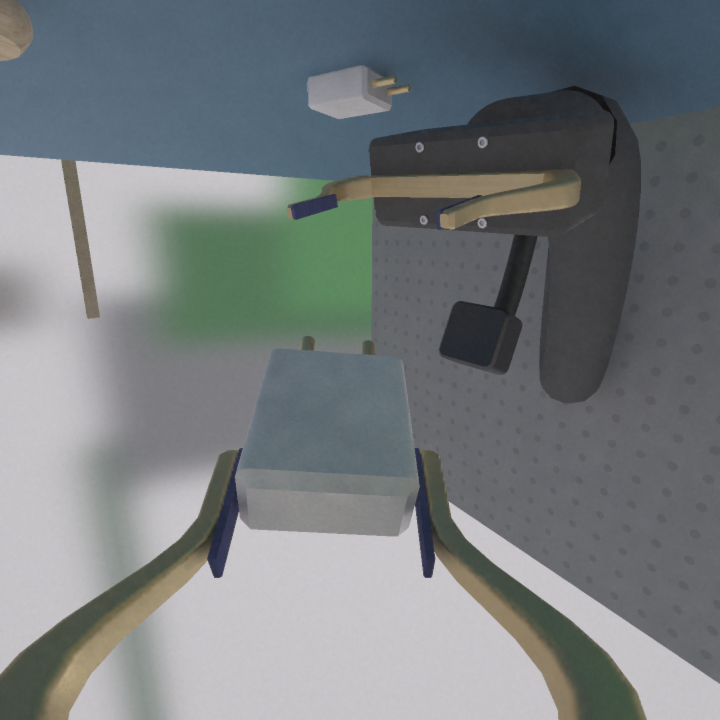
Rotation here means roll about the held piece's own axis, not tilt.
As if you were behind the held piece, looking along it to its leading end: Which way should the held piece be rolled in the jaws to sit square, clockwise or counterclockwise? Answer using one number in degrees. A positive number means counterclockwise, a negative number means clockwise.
+5
